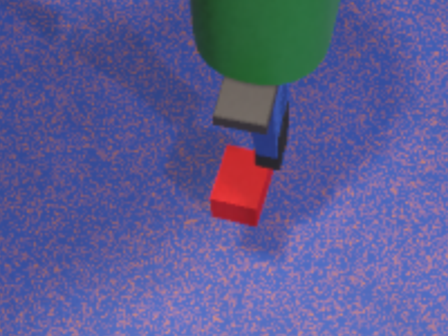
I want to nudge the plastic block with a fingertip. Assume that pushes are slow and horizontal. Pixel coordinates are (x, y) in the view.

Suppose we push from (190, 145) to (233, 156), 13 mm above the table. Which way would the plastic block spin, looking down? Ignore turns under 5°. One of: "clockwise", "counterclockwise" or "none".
clockwise
